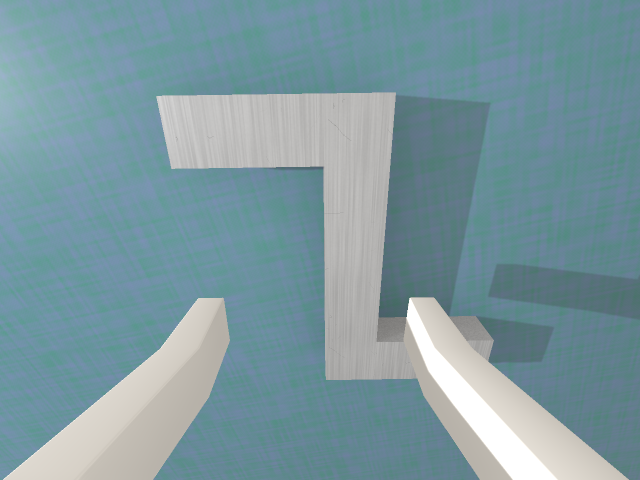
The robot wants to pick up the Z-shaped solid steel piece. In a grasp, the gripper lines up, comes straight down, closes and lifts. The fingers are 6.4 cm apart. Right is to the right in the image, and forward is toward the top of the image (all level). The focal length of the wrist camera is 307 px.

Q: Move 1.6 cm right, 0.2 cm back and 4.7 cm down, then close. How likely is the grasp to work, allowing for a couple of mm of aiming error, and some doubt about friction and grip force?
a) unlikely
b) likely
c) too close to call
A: b

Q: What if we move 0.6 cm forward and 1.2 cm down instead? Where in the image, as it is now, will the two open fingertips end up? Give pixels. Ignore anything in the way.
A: (233, 287) and (400, 287)

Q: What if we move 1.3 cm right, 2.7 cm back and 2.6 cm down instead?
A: (277, 331) and (413, 330)
